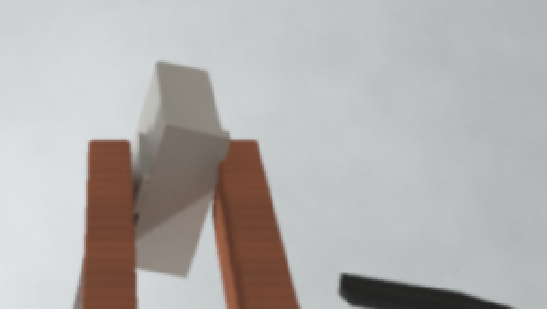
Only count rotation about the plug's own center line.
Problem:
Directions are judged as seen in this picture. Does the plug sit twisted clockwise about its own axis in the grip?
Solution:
yes
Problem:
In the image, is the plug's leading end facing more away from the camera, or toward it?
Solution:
away
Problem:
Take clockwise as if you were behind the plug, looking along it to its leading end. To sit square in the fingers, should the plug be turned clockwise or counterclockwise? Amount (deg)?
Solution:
counterclockwise, 13.6 deg
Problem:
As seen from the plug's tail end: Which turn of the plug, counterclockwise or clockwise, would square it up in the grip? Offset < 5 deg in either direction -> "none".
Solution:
counterclockwise
